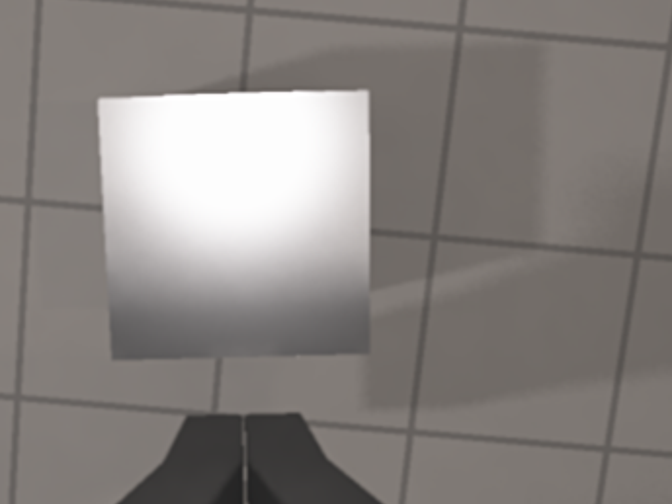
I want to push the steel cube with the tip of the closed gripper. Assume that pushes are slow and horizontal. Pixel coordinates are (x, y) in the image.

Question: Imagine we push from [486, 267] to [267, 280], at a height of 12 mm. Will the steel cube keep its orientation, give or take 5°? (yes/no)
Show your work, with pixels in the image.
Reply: In the image, it goes mostly left.
The center of mass is at [236, 215]. Projected to the push's height, it's at [236, 210].
The push's line passes below the center of mass.
Pushing left, below the center of mass, turns it clockwise.
Answer: no
